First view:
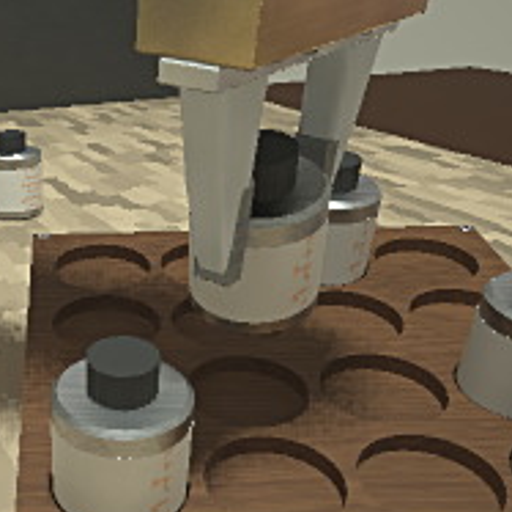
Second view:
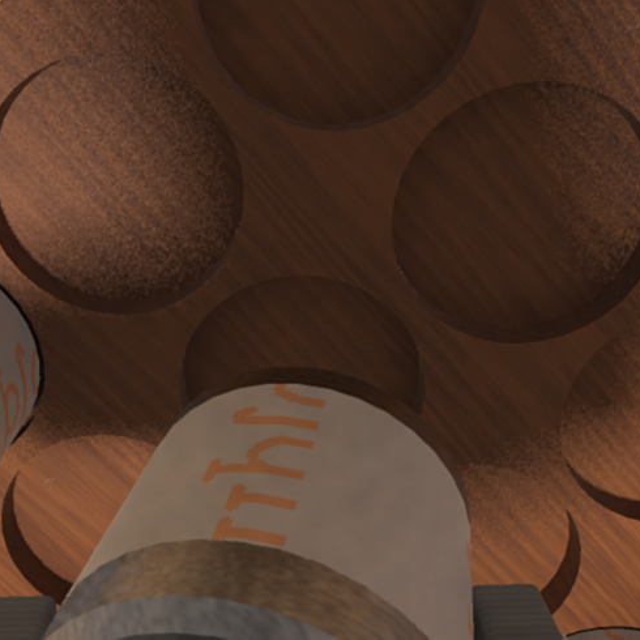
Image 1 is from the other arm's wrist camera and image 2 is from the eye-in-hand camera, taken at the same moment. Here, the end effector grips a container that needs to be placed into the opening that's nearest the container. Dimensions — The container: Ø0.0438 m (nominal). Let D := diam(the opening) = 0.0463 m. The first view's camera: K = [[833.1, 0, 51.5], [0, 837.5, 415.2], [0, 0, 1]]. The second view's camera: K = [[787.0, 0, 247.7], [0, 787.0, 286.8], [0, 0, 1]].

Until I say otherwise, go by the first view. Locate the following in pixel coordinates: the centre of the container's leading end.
(252, 296)

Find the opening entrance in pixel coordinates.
(246, 389)

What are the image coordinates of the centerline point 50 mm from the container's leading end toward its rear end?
(260, 168)

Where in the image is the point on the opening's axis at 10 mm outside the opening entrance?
(250, 367)

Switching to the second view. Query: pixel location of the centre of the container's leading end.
(308, 498)

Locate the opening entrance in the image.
(300, 390)

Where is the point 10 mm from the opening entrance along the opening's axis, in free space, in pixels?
(301, 417)

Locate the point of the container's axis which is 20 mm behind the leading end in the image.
(280, 601)

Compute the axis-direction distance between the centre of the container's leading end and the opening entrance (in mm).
38.4 mm

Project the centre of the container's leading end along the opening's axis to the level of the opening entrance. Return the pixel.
(304, 375)

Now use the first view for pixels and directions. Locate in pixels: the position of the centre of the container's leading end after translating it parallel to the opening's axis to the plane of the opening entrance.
(240, 386)

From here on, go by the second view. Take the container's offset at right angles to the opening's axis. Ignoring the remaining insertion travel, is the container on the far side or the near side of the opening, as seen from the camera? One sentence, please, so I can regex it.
It is on the near side.

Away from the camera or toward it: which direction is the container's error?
Toward the camera.

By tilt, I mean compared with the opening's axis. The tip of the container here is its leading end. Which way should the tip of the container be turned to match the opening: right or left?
Left

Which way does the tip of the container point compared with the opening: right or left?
Right

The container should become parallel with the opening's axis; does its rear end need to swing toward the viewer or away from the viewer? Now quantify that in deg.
Toward, 1°

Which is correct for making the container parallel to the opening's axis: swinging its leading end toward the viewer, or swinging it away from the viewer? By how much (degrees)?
Away, 1°

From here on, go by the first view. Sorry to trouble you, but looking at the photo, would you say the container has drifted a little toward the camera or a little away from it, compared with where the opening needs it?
away
